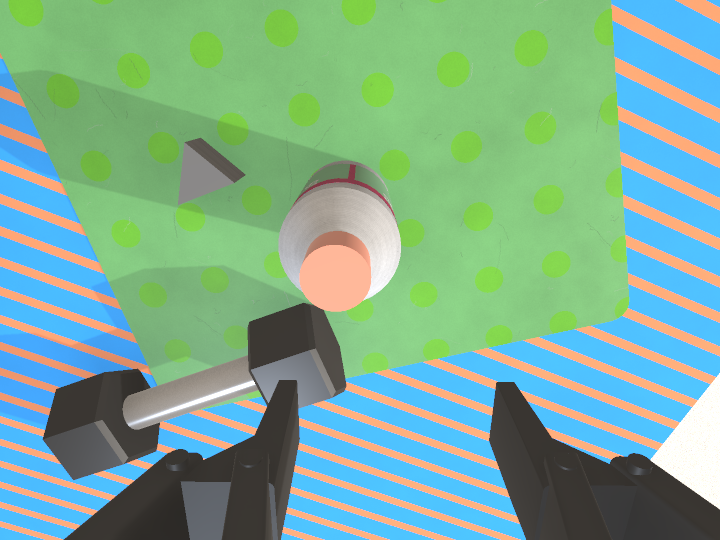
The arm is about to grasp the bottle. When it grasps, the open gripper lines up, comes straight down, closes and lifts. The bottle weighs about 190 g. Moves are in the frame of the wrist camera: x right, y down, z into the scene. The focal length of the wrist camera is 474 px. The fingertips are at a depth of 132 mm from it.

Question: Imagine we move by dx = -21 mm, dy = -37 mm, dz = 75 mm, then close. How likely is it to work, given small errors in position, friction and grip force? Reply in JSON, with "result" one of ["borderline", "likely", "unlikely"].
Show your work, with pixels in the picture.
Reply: Open fingertips: [272, 275] and [396, 276]
Their height above the table: 107 mm
Way in: clear.
The fingers overlap it by 21 mm from their tips.
Width at the pads: 28 mm
Once gripped, the pads press on it about 20° from head-on.
Weight: about 190 g
Center of mass: [342, 227], 6 mm horizontally from the middle of where it's gripped
The pads can hold that.
Answer: {"result": "likely"}

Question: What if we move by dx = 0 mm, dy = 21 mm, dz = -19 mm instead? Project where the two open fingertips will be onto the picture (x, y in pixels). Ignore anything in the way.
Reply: [288, 521] and [514, 523]

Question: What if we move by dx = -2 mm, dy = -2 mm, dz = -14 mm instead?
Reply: [284, 417] and [501, 419]

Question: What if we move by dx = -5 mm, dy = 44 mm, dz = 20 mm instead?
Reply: [289, 528] and [457, 530]

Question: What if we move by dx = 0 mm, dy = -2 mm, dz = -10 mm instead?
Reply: [293, 413] and [502, 414]

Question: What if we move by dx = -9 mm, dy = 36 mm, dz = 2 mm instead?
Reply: [267, 536] and [458, 537]

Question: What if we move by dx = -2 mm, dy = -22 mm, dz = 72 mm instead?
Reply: [314, 309] and [440, 310]

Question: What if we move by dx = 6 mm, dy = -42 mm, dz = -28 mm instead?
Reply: [309, 256] and [556, 258]
